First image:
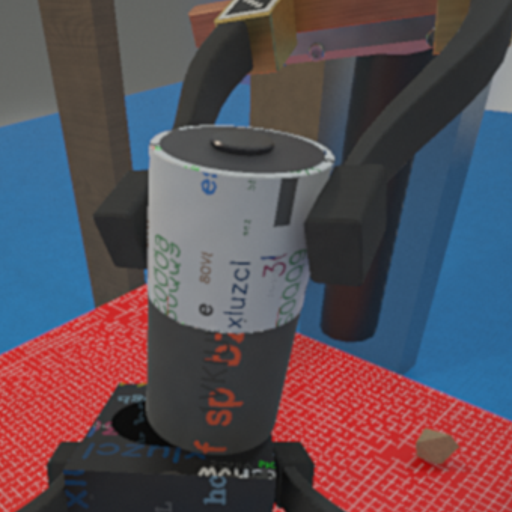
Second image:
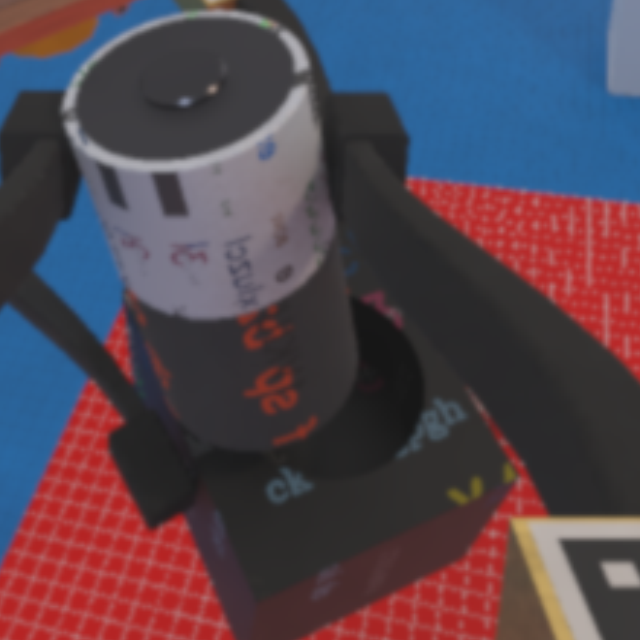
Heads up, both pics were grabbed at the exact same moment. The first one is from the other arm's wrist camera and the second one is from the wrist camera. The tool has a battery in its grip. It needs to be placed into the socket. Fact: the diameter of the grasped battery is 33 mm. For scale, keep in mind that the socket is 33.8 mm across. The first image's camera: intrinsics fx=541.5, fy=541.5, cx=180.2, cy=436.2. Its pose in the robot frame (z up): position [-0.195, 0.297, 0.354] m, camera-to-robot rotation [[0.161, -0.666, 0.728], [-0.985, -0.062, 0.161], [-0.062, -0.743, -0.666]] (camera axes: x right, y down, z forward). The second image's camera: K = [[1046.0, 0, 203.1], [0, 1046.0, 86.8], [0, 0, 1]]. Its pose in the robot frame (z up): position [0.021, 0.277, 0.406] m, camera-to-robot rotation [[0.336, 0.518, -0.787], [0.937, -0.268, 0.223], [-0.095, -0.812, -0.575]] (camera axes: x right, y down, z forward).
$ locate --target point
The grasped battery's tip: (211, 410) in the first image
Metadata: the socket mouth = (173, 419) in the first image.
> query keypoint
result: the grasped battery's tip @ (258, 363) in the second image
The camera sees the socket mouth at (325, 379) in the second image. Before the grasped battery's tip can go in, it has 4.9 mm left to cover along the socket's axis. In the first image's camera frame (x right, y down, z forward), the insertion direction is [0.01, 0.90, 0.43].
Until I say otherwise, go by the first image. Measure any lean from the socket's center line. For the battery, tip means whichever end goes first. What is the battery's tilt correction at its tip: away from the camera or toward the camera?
The tip needs 16° toward the camera.
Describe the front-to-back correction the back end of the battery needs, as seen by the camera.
Leaning away from the camera
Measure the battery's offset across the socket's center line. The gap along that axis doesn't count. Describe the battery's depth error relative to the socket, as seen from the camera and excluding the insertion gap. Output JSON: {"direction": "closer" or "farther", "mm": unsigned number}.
{"direction": "closer", "mm": 6.2}
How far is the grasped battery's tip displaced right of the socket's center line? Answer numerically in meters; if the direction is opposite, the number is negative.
0.0098
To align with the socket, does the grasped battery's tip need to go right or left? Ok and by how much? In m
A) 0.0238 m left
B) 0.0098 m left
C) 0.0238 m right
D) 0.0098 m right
B
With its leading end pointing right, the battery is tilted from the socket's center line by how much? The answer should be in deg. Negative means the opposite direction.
-4
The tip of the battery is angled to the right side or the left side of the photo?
It is angled to the left side.
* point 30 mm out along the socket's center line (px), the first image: (171, 306)
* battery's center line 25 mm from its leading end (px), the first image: (221, 324)
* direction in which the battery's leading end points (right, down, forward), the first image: [-0.05, 0.74, 0.67]
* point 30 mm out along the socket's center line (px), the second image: (344, 295)
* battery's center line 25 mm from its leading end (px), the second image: (232, 264)
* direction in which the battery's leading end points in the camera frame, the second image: [0.19, 0.77, 0.61]
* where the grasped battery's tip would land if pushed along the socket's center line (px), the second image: (257, 376)
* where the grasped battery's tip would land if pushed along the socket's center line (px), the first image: (211, 428)
